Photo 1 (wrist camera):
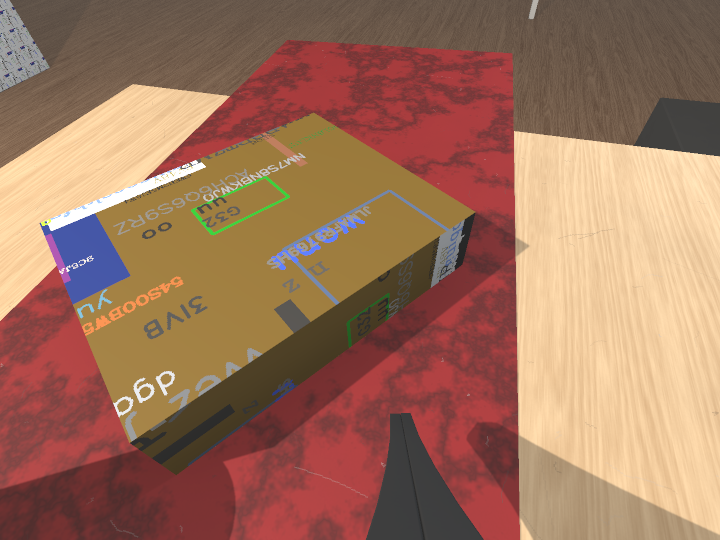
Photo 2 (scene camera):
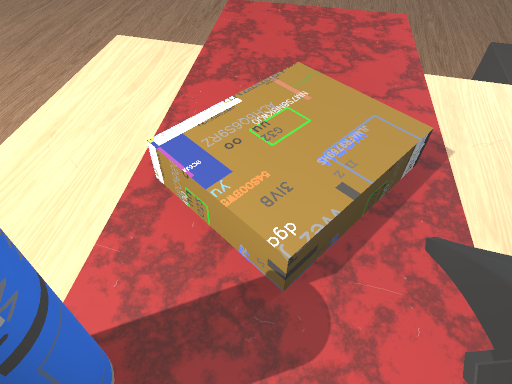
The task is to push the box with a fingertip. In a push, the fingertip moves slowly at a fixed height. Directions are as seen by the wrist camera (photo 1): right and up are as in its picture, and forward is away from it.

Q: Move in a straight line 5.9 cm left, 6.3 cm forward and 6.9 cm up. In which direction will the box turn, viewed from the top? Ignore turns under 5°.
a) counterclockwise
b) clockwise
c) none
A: c

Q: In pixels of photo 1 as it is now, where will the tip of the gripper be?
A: (271, 237)
